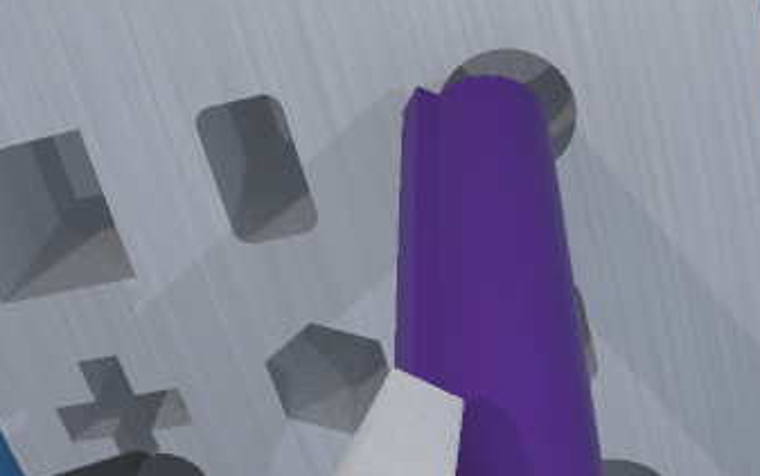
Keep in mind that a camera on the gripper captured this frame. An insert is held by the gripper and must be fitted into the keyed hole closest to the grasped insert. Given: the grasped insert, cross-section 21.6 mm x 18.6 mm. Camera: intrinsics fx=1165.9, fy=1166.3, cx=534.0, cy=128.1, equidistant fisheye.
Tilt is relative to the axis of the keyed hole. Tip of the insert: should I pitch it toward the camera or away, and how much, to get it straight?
Away, 11°
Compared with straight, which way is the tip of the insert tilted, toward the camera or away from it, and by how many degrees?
Toward the camera, 11°
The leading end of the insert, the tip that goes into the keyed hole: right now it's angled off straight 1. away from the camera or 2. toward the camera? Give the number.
2
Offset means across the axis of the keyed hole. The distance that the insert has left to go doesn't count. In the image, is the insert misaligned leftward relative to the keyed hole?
Yes
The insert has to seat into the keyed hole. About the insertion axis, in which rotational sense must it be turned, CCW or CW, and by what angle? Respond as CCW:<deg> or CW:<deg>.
CCW:41
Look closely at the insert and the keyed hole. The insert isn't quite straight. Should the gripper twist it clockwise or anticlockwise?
anticlockwise
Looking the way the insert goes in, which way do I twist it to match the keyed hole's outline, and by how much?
Counterclockwise, 41°
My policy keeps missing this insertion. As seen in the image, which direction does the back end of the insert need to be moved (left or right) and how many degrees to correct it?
Left, 3 degrees
